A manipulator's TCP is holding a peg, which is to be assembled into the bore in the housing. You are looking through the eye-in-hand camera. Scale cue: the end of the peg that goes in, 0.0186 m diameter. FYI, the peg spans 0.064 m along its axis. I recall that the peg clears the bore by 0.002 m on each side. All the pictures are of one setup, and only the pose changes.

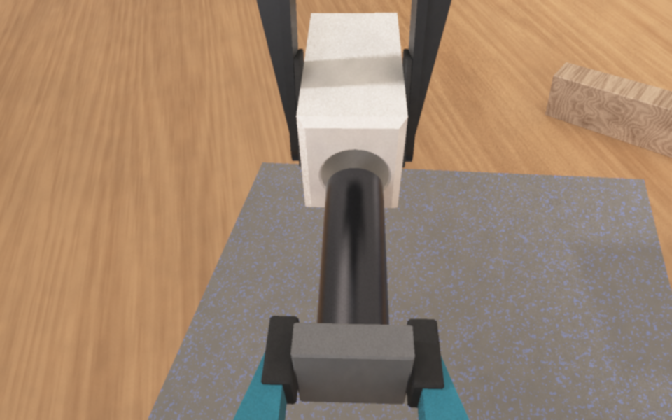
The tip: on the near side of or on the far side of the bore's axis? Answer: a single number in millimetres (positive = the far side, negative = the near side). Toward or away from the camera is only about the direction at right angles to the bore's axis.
0.0
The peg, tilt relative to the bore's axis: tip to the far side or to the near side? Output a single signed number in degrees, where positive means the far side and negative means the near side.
0
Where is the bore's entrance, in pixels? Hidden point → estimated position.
(354, 176)
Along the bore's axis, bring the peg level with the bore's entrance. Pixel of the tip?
(354, 176)

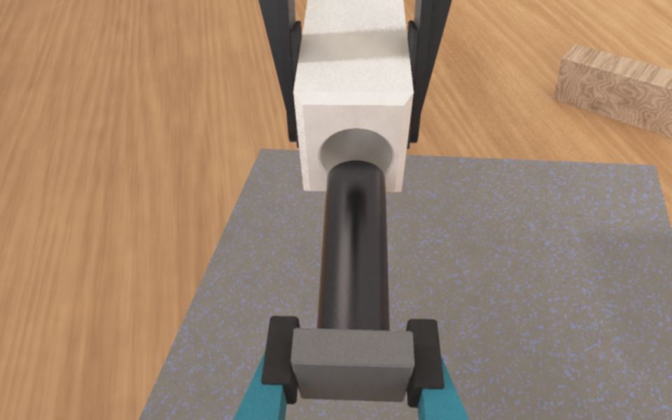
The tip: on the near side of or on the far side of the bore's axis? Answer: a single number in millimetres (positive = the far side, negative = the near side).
6.8
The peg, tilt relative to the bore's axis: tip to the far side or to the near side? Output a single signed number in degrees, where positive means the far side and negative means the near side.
-4
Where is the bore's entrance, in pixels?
(356, 158)
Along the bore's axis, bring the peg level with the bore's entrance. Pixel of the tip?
(356, 173)

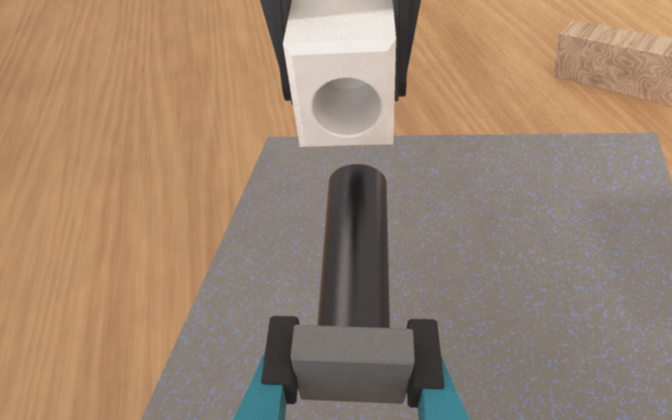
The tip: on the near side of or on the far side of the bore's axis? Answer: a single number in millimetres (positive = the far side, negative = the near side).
14.3
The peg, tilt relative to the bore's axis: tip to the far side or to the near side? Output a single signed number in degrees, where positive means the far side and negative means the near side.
-2
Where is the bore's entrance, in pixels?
(346, 109)
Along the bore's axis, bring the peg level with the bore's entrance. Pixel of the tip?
(357, 143)

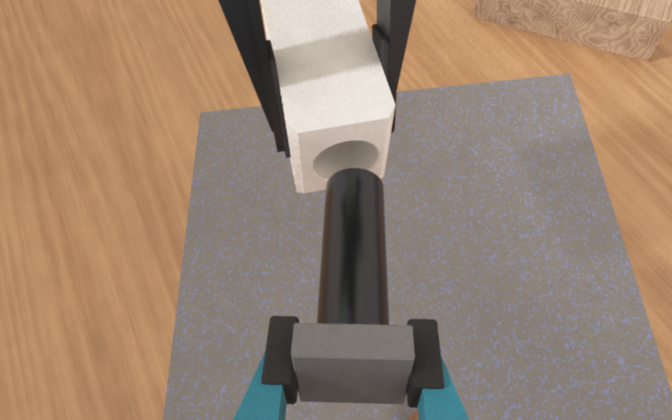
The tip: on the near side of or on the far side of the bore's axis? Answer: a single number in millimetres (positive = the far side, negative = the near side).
-2.8
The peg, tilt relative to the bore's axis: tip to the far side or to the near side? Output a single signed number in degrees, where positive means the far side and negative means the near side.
15
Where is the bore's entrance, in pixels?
(346, 162)
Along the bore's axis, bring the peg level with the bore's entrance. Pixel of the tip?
(346, 157)

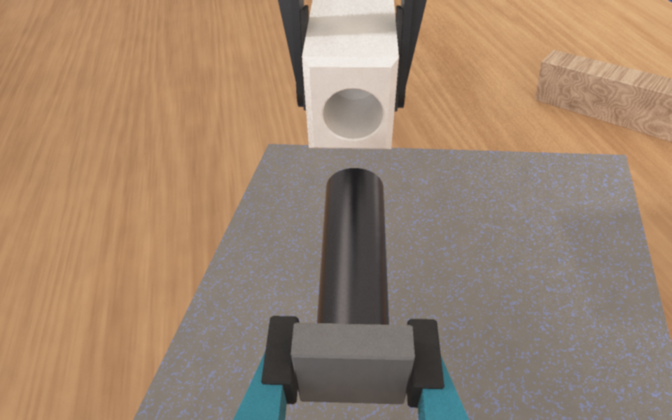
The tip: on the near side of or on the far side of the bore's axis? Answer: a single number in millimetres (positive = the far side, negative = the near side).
1.4
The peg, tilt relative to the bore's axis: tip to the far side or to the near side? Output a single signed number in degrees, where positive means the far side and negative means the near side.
-2
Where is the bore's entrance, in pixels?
(352, 115)
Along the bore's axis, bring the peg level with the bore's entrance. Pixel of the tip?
(356, 119)

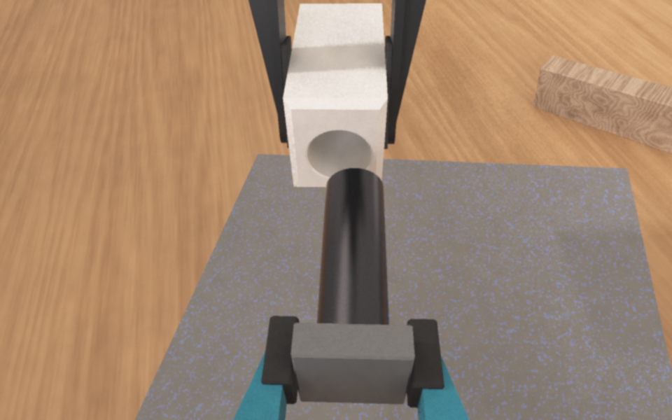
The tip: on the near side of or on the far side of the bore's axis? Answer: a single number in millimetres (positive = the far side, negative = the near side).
-1.9
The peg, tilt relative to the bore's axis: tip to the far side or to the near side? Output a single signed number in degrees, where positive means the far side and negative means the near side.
0
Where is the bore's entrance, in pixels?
(339, 156)
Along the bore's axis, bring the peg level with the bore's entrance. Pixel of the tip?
(355, 153)

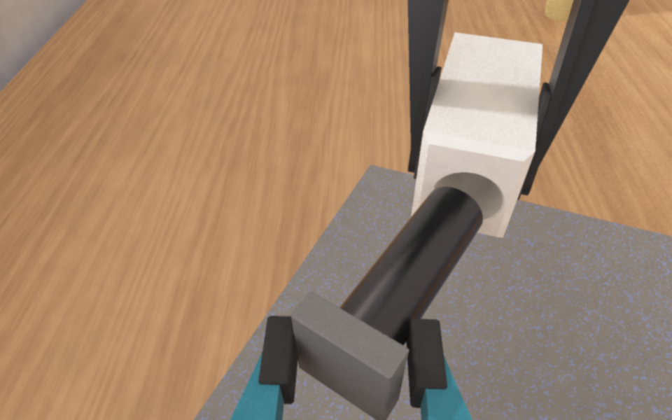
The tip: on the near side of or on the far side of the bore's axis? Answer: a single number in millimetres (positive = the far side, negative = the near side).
-5.5
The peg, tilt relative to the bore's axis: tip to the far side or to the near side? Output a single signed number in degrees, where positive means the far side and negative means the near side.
1
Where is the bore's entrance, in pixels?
(466, 199)
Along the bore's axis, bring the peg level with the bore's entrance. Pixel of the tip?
(459, 185)

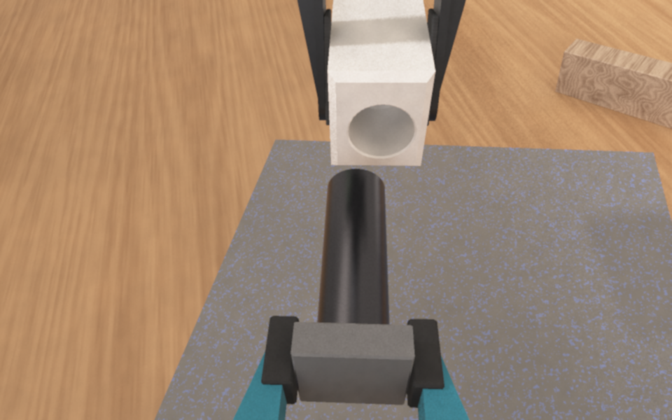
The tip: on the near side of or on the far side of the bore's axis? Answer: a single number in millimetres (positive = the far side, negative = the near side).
5.7
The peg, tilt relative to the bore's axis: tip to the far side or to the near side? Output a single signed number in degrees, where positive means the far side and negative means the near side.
1
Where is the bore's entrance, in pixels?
(381, 132)
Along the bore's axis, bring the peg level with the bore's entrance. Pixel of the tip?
(356, 146)
